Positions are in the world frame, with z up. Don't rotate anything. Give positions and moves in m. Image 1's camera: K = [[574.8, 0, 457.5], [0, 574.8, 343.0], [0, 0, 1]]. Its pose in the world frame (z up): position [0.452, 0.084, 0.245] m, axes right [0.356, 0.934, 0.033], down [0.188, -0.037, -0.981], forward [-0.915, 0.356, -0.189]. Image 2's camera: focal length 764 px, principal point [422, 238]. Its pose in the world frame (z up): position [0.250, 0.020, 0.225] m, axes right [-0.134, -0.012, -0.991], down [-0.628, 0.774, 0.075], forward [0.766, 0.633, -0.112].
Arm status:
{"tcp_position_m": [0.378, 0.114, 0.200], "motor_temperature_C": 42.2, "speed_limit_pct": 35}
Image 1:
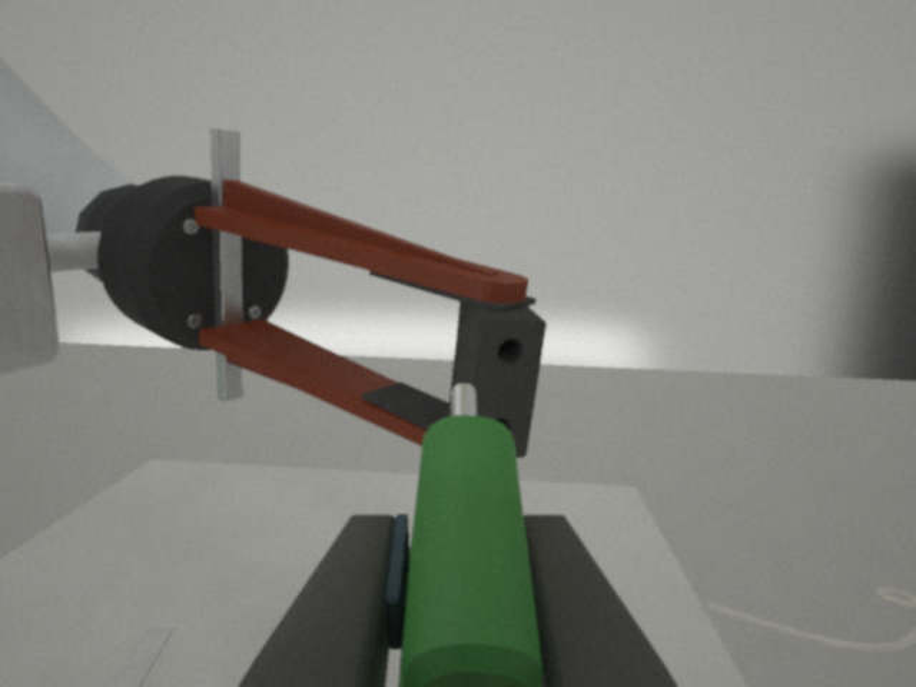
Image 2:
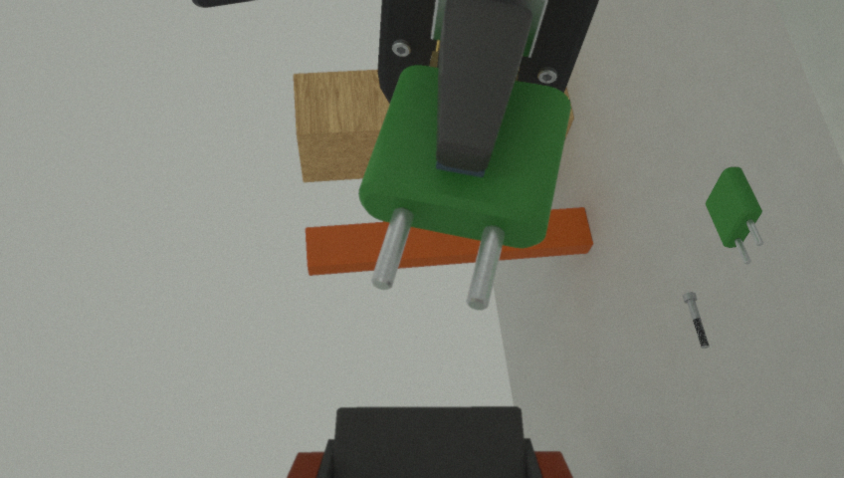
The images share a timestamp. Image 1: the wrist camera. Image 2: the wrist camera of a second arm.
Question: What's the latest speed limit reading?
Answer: 35%
